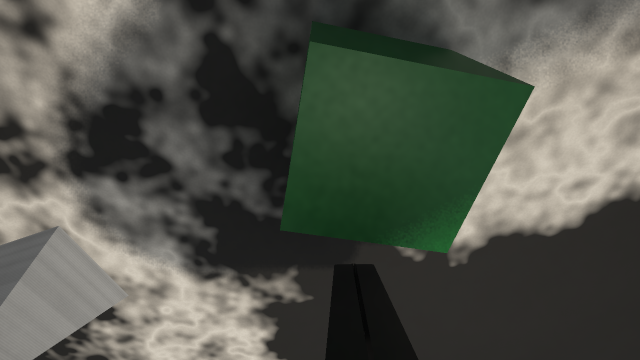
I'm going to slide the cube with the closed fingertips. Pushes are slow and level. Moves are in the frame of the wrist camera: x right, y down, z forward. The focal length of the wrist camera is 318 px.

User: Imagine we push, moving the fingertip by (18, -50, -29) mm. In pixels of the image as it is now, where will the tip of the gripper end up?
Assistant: (429, 116)

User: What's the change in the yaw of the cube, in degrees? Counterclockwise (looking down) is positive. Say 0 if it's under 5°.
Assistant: 35

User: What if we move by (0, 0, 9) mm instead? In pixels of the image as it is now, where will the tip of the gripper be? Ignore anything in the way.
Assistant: (350, 260)

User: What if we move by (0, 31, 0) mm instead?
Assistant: (353, 351)

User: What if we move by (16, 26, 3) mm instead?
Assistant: (394, 333)

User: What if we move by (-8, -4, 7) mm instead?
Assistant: (330, 251)
